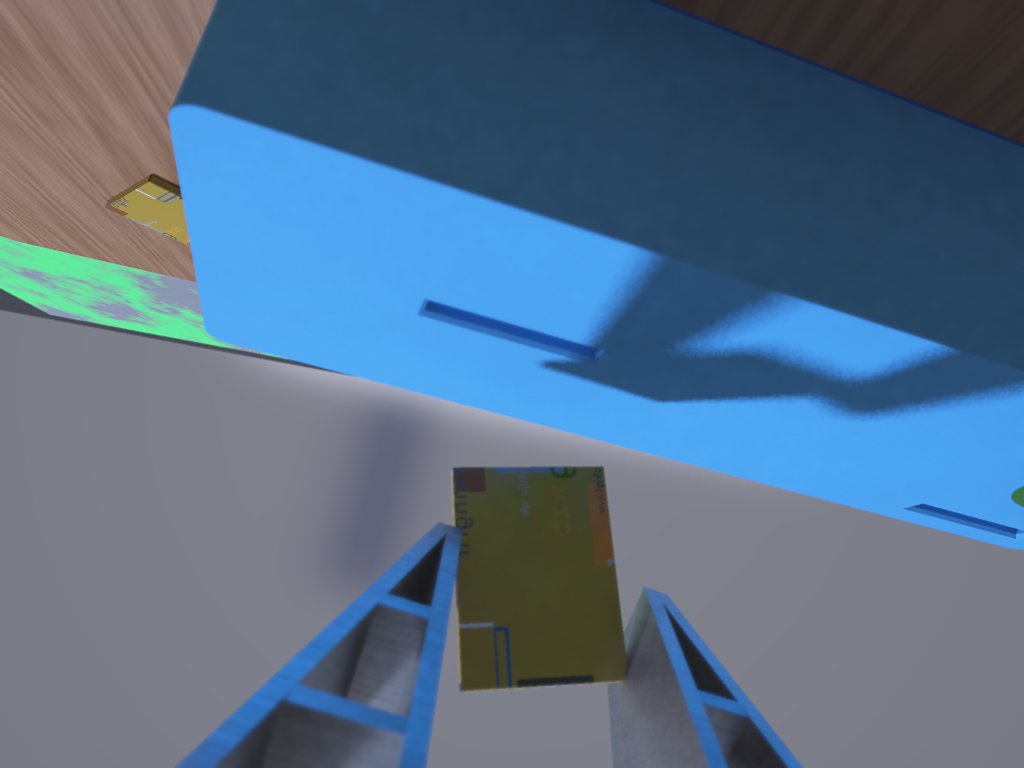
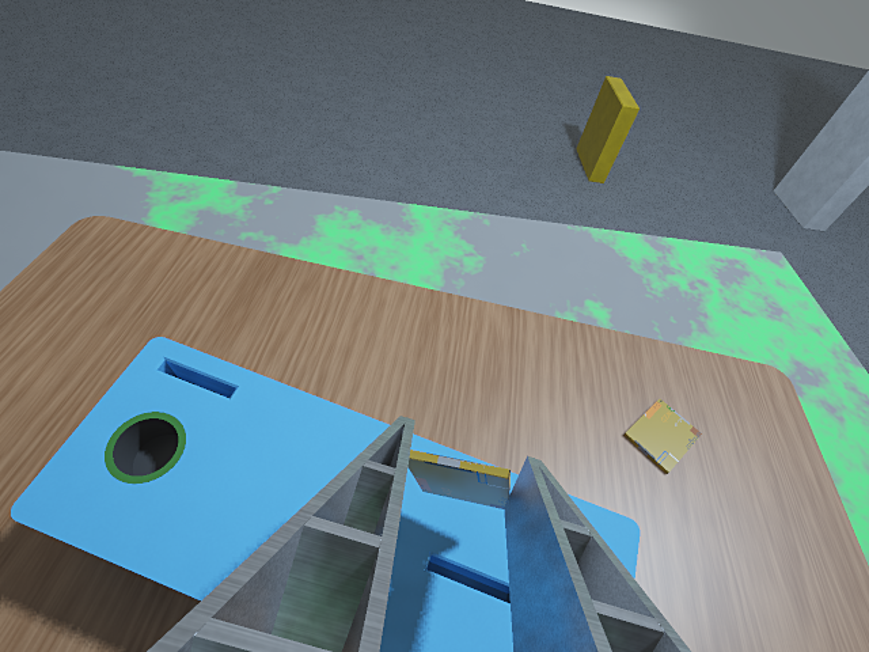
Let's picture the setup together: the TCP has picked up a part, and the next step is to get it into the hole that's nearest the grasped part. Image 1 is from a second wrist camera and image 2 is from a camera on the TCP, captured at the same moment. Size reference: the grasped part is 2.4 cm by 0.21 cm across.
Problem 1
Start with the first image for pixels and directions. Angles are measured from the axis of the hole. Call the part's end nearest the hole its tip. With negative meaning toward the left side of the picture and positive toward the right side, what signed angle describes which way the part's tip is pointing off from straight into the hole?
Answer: -13°
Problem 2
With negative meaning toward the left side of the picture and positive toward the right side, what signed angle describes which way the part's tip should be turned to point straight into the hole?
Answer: +13°
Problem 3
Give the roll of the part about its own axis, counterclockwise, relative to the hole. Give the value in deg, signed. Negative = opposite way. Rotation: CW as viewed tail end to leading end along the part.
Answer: 6
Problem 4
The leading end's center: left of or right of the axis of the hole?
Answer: Right
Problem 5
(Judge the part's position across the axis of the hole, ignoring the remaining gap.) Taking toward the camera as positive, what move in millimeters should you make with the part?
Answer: 18.5 mm
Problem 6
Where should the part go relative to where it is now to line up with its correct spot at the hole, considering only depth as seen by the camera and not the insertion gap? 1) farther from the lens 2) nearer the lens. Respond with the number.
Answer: 2
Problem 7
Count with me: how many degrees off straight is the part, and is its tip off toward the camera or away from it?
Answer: 2 degrees, away from the camera.
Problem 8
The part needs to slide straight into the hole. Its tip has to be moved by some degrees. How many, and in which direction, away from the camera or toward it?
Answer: 2 degrees, toward the camera.
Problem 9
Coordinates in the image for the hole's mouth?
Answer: (513, 333)
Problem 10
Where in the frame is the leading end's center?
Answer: (528, 468)
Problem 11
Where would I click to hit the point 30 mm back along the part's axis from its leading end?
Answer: (544, 671)
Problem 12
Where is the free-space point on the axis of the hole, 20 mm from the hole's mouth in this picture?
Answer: (488, 467)
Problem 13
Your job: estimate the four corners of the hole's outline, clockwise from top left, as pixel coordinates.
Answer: (428, 302), (603, 352), (593, 362), (422, 314)
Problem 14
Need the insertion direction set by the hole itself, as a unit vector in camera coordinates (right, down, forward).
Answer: [0.17, -0.91, 0.38]
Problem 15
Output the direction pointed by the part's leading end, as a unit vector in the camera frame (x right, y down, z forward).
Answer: [-0.07, -0.91, 0.40]
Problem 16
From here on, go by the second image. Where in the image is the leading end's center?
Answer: (465, 497)
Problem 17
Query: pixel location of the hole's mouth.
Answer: (472, 579)
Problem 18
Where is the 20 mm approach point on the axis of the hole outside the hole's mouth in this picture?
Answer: (486, 571)
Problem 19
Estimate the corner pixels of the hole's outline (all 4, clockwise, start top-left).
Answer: (431, 554), (518, 590), (514, 605), (426, 569)
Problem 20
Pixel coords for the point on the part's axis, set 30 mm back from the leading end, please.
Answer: (455, 465)
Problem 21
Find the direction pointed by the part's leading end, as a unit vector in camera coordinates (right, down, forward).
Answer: [0.11, 0.52, 0.85]
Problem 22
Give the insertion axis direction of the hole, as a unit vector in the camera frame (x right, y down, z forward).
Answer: [-0.13, 0.53, 0.84]
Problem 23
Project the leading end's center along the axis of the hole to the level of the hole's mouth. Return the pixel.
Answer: (458, 508)
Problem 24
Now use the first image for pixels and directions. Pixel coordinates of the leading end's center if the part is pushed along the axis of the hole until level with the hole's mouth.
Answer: (541, 388)
